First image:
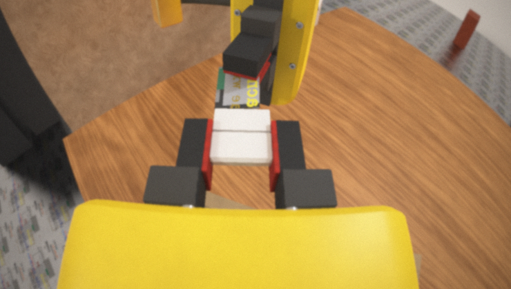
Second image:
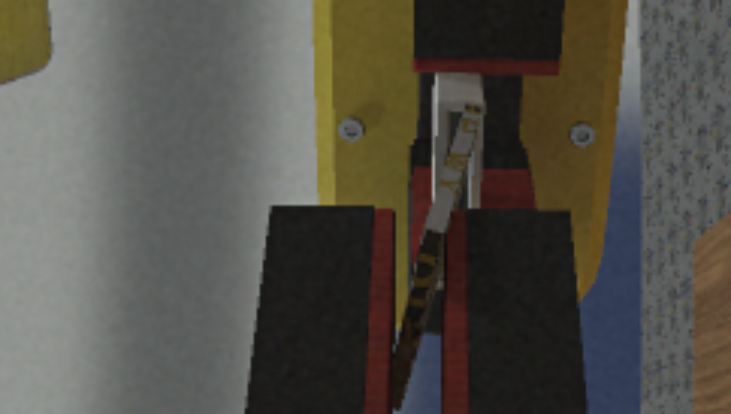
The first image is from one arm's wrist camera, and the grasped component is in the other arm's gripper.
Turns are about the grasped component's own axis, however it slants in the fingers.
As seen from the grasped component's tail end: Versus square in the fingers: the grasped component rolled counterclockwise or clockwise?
Clockwise
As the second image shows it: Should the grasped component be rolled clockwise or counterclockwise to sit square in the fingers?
Counterclockwise
